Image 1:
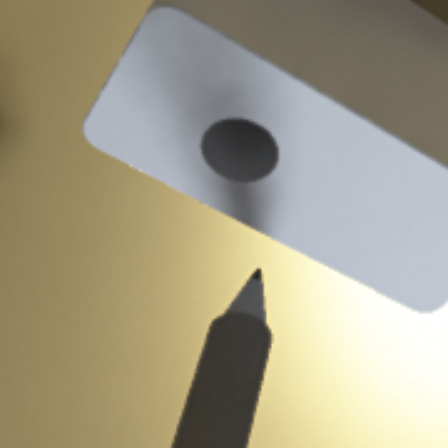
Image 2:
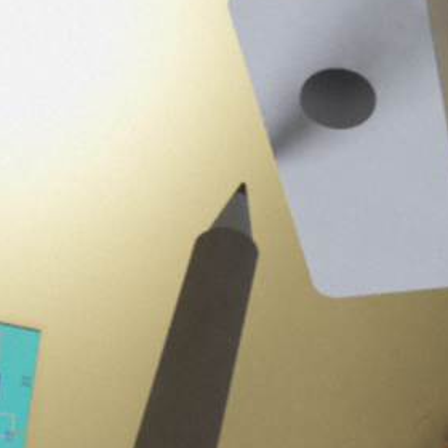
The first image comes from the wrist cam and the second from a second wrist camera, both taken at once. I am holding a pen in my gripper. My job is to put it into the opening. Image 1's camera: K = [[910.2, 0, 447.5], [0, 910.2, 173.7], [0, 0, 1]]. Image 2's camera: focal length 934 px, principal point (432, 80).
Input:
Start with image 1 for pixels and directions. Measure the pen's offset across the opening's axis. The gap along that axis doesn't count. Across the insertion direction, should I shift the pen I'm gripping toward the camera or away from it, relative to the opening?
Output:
I should shift it toward the camera.
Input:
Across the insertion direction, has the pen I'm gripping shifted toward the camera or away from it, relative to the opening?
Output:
It has shifted away from the camera.
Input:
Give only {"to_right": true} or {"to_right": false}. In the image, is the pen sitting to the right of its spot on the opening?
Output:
{"to_right": true}
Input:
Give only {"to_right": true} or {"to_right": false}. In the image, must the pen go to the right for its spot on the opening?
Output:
{"to_right": false}
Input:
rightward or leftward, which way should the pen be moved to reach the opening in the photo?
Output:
leftward
